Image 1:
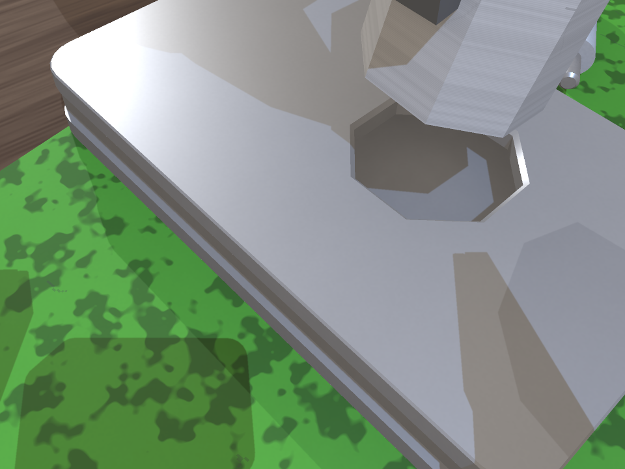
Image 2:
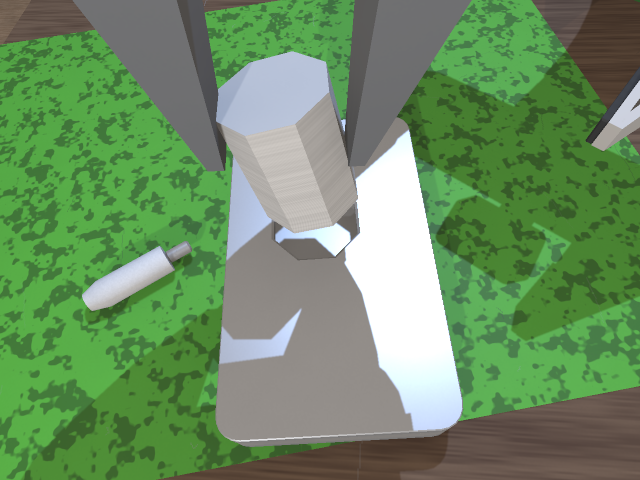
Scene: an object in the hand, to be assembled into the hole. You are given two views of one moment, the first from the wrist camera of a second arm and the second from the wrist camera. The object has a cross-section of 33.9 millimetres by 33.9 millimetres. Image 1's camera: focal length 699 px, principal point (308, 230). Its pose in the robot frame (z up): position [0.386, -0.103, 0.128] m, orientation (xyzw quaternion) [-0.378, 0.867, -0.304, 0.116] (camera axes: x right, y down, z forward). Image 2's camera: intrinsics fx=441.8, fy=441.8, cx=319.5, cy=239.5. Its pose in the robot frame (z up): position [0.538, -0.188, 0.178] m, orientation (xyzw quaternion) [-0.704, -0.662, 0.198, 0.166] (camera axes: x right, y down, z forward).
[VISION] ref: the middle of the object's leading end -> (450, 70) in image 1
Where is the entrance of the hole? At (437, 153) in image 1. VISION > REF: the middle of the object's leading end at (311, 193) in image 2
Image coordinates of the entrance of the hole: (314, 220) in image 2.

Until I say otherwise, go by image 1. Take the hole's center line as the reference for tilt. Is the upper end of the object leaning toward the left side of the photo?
No
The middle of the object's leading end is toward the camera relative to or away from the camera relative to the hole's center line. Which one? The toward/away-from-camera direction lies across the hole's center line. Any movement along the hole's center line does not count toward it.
Away
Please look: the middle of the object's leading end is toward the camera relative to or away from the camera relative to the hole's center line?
Away
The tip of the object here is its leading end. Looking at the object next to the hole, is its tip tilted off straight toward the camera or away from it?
Its tip is tilted off toward the camera.
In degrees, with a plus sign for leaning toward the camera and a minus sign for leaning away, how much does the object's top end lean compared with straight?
-6.2°
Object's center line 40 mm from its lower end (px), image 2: (277, 108)
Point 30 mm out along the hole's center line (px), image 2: (309, 175)
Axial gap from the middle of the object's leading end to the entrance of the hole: 20.8 mm
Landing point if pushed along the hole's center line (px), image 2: (315, 223)
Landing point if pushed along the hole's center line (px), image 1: (431, 149)
